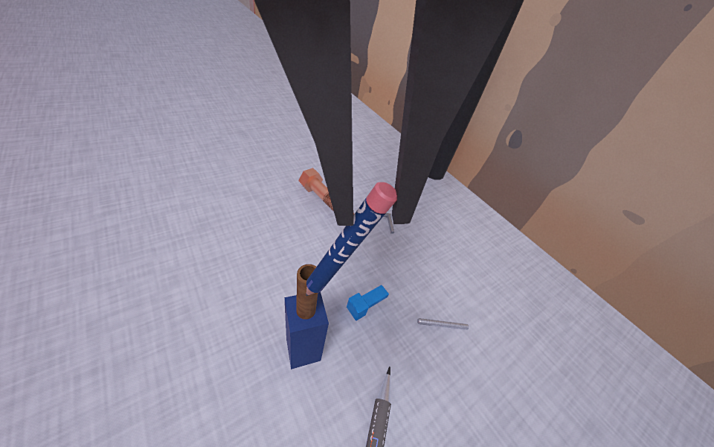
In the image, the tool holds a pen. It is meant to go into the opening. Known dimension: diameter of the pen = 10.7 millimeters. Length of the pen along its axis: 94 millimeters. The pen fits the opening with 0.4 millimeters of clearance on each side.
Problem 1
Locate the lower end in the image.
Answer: [306, 295]
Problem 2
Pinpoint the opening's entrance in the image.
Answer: [308, 273]
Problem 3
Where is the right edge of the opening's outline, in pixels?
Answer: [317, 273]
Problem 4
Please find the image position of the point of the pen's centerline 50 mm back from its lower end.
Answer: [341, 250]
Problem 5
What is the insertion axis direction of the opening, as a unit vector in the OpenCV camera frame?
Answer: [-0.16, 0.68, 0.72]
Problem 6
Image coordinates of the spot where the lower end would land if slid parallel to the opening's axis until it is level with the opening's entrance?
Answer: [306, 295]
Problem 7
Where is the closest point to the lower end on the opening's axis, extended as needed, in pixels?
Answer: [308, 272]
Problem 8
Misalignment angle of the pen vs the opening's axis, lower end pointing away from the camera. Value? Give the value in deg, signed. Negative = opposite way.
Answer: 1
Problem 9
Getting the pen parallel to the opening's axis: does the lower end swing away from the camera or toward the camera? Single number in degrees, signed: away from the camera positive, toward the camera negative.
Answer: -1
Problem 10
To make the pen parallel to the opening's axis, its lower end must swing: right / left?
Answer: Right
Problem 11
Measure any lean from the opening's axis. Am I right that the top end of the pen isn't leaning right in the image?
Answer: No
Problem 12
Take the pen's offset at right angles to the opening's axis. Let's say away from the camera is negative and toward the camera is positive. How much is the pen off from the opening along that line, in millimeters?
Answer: +16 mm
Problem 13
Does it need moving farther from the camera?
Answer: Yes.
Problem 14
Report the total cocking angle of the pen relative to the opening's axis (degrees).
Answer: 18°
